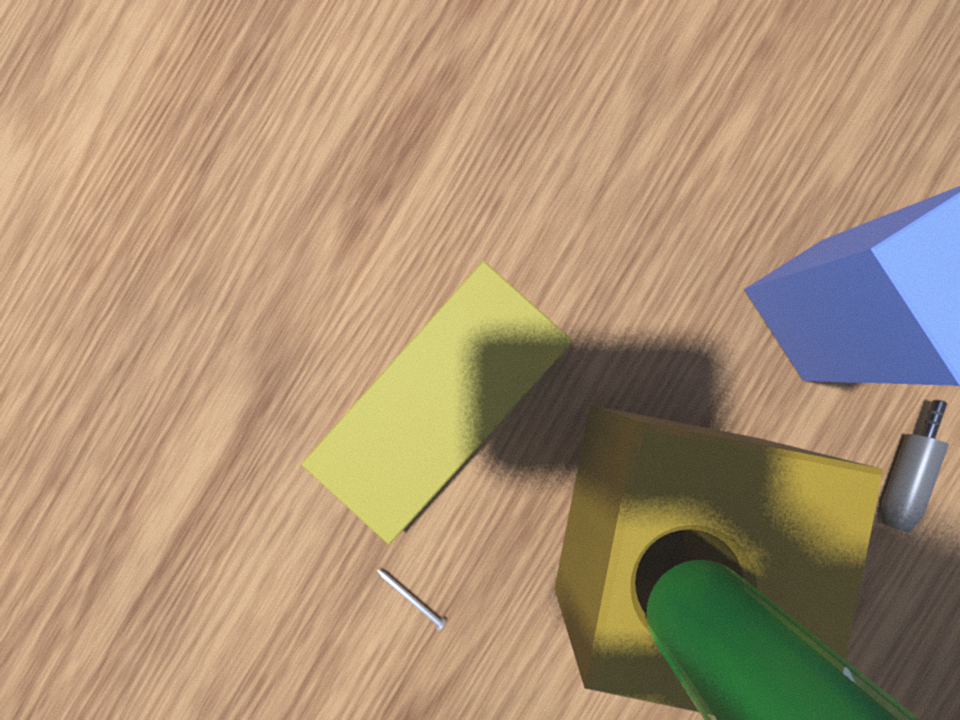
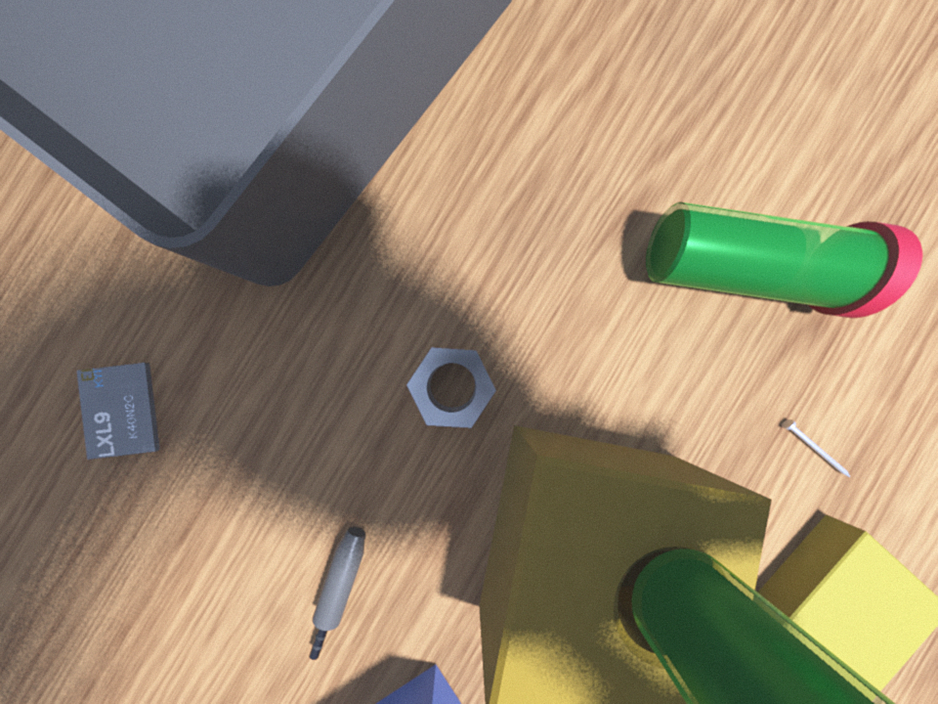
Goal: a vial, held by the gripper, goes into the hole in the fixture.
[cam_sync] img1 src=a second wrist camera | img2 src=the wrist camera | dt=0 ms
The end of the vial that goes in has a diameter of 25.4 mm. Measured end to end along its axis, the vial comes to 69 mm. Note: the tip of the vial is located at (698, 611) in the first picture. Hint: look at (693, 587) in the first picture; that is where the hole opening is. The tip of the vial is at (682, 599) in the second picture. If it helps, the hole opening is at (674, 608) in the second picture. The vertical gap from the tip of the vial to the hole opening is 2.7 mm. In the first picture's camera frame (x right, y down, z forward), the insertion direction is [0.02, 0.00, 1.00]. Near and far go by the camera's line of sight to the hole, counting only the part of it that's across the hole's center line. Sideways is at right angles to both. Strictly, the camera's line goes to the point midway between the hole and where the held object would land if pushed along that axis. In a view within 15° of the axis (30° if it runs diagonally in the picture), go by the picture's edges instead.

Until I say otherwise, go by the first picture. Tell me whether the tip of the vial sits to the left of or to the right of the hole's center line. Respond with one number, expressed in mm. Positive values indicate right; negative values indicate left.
-3

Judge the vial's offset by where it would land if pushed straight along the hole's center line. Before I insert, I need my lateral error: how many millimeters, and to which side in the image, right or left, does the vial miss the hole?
3 mm, left

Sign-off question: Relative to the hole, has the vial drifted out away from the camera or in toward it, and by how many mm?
Out away from the camera, 3 mm

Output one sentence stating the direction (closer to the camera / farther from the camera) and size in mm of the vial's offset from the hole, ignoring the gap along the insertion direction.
The vial is 3 mm farther from the camera.

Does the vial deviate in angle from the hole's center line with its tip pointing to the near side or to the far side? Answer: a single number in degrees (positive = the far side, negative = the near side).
-1

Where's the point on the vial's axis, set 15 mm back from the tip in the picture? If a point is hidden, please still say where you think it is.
(742, 660)

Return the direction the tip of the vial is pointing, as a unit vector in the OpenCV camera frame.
[0.00, 0.00, 1.00]

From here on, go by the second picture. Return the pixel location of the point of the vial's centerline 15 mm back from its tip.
(725, 647)

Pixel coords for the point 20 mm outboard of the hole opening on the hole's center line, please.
(733, 677)

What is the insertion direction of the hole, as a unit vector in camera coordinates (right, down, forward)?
[-0.02, 0.00, 1.00]

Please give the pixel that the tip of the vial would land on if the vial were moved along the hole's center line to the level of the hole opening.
(675, 592)

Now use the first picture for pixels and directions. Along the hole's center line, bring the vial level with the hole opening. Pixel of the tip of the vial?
(692, 604)
